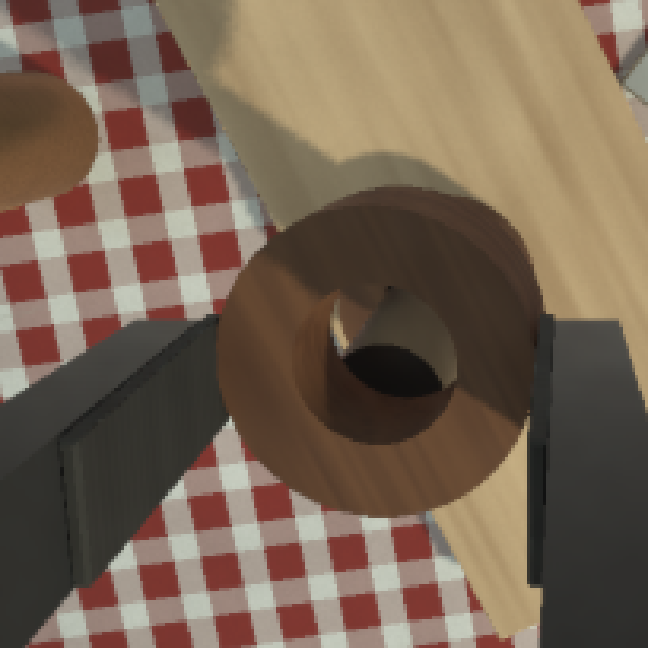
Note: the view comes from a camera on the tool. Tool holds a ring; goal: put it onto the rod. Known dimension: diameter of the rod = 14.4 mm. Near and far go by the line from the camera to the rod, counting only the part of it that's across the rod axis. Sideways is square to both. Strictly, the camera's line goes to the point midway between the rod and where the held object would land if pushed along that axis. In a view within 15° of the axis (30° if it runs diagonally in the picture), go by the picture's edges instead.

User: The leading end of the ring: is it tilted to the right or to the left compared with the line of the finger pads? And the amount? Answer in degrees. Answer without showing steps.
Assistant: Right, 4°

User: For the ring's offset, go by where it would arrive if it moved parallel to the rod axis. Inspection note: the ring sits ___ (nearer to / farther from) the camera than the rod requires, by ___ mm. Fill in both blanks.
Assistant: Nearer to, 10.1 mm

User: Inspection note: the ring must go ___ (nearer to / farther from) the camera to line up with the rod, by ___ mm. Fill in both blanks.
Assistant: Farther from, 10.1 mm

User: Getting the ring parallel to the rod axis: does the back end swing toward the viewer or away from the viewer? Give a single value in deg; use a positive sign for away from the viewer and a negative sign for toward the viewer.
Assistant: -3

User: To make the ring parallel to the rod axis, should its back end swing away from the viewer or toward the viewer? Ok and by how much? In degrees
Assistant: Toward, 3°
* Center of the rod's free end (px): (383, 405)
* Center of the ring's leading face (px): (404, 327)
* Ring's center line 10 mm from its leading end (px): (381, 355)
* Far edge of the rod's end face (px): (355, 458)
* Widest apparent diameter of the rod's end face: 127 px
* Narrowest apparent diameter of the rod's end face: 120 px
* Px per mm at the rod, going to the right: 8.8
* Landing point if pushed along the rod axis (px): (407, 321)
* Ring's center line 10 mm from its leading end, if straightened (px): (388, 354)
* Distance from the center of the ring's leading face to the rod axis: 10.3 mm
